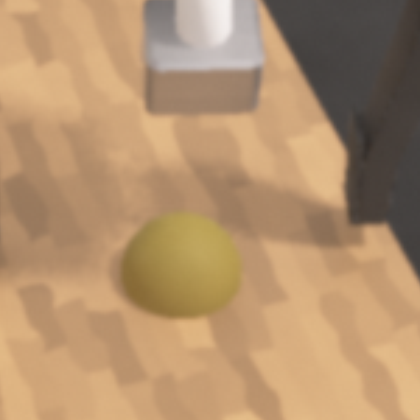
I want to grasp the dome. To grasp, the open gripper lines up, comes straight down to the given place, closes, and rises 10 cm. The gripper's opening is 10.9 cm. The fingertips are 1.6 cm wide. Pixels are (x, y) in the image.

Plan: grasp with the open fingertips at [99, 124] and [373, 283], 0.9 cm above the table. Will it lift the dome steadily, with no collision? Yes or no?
No
